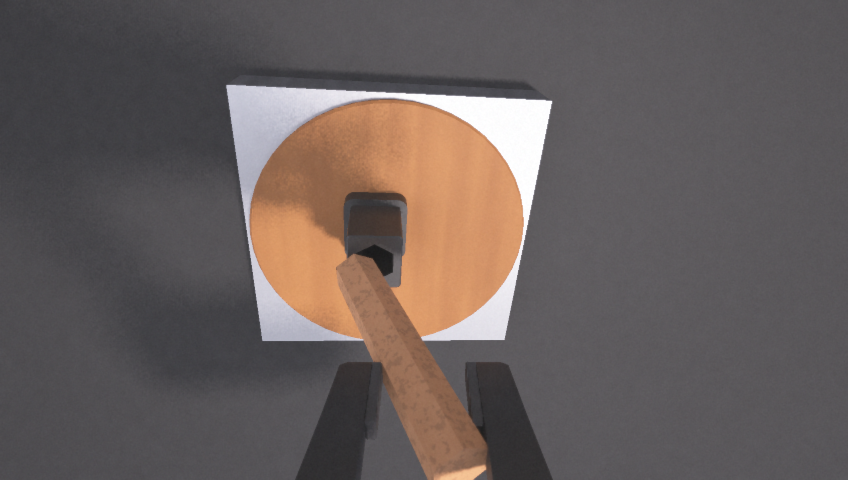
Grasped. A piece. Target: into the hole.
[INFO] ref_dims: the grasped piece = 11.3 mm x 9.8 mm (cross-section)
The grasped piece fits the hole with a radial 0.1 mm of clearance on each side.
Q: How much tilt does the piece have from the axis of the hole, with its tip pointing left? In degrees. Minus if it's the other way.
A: 19

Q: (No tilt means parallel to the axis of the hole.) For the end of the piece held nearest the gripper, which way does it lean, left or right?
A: right

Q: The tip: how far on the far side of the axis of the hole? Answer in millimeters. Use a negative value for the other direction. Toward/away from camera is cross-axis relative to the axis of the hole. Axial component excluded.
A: 2

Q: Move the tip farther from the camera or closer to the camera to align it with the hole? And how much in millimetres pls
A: Closer, 2 mm

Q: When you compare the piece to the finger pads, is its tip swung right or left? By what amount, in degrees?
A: Left, 24°

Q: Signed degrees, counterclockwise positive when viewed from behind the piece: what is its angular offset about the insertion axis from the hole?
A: +4

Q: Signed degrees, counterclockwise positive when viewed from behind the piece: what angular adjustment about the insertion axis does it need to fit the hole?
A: -4

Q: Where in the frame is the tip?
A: (355, 271)

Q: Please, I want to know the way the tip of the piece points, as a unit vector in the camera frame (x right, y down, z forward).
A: [-0.40, -0.48, 0.78]

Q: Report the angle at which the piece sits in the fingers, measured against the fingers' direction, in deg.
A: 24°

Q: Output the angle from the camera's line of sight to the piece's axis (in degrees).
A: 38°

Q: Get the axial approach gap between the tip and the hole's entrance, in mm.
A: 2 mm

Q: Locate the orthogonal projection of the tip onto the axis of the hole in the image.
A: (374, 266)

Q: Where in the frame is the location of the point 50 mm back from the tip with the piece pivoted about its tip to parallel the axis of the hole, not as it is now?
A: (339, 437)

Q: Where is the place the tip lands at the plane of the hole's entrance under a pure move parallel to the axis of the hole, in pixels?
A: (355, 267)
